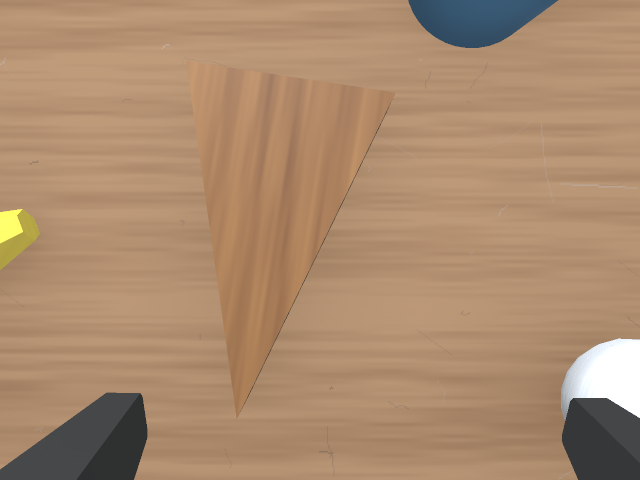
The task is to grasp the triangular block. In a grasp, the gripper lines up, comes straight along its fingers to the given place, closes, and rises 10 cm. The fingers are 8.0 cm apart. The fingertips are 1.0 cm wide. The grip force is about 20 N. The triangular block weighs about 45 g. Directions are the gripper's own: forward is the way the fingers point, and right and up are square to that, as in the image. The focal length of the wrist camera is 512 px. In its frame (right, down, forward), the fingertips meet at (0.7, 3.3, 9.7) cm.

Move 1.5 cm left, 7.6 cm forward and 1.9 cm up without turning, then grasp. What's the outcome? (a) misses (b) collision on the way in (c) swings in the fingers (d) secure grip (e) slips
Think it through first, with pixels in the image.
Open fingertips: (166, 197) and (422, 200)
Their height above the table: 1.6 cm
Way in: clear.
The fingers overlap it by 0.9 cm from their tips.
Width at the pads: 4.4 cm
Once gripped, the pads press on it about 15° from head-on.
Weight: about 45 g
Center of mass: (276, 193)
The pads can hold that.
Answer: d
